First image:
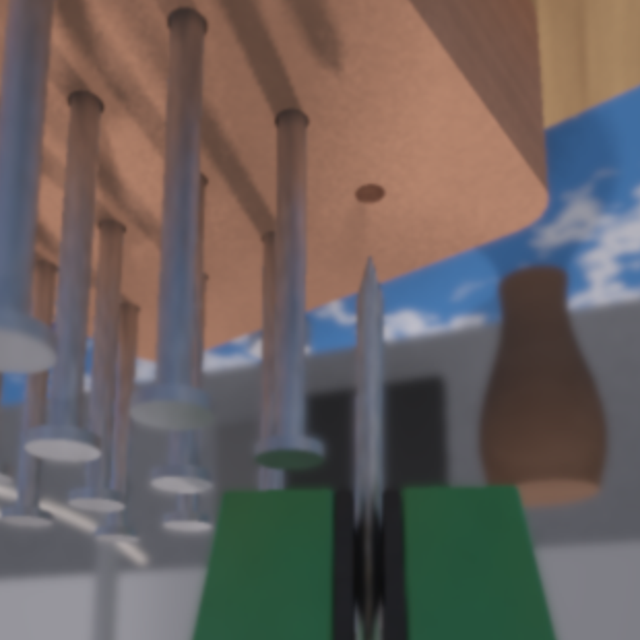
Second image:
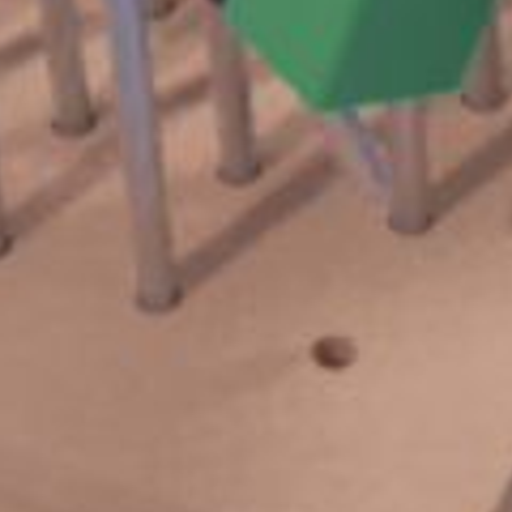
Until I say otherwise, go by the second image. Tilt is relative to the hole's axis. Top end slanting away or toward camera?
toward
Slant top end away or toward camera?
away
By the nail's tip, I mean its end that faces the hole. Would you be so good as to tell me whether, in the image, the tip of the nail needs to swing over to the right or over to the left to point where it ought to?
It needs to swing 16° over to the left.
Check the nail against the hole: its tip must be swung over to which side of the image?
Left
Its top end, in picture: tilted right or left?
left
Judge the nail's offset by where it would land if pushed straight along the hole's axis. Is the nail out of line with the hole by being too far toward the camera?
No
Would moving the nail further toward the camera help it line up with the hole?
Yes
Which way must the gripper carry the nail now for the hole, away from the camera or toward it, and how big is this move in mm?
Toward the camera, 2.2 mm.
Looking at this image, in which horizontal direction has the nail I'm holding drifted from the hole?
To the right.
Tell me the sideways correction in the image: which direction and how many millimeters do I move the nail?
Left, 3.6 mm
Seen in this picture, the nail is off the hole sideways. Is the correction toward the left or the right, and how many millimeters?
Toward the left, 3.6 mm
